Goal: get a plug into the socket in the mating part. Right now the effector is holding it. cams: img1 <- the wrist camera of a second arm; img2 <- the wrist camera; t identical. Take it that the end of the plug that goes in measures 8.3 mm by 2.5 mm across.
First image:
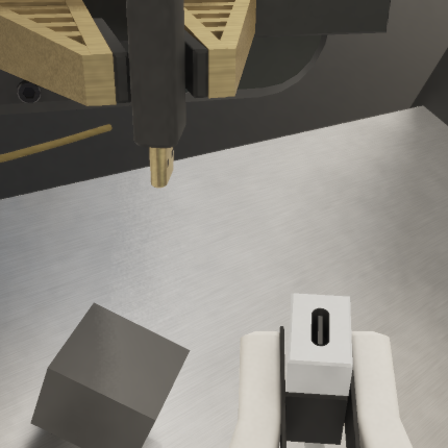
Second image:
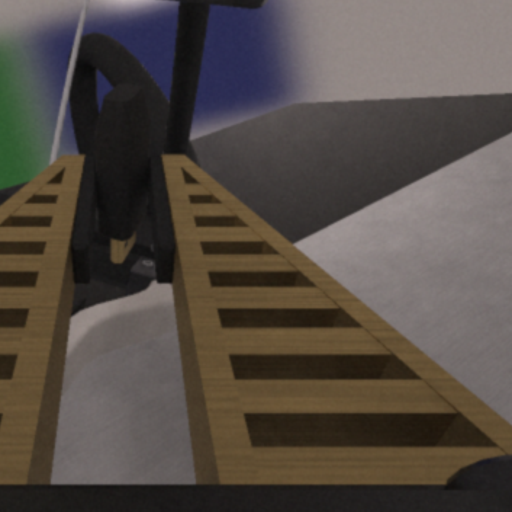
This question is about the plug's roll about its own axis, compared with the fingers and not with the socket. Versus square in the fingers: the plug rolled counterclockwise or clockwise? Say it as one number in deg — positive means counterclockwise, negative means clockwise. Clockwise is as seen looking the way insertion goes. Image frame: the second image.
-22.9
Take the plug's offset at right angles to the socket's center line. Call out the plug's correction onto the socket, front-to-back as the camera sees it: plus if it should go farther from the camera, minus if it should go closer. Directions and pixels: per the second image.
+18 mm
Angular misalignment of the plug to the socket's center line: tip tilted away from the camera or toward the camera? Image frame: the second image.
away
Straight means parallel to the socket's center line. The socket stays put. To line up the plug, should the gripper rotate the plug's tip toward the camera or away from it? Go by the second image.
Rotate the tip 9.1° toward the camera.
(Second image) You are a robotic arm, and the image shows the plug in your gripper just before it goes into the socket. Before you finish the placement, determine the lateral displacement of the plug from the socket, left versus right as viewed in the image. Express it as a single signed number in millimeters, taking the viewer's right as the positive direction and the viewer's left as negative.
+21 mm
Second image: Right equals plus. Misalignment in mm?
21 mm
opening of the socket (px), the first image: x=320, y=326
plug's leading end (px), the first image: x=162, y=177
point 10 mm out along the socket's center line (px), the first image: x=324, y=284
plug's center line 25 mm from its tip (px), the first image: x=156, y=10
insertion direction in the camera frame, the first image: [-0.02, 0.76, 0.65]
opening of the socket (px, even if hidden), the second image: x=26, y=297
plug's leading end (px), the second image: x=123, y=250
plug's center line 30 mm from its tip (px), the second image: x=123, y=107
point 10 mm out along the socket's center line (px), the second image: x=26, y=263
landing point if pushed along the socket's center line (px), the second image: x=112, y=352
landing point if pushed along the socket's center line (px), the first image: x=174, y=294
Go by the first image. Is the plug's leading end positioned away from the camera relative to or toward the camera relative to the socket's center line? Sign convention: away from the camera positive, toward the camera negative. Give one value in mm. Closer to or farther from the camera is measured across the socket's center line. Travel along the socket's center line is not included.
8
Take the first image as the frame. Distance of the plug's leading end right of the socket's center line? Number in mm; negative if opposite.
-26
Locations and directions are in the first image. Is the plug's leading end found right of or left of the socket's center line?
left
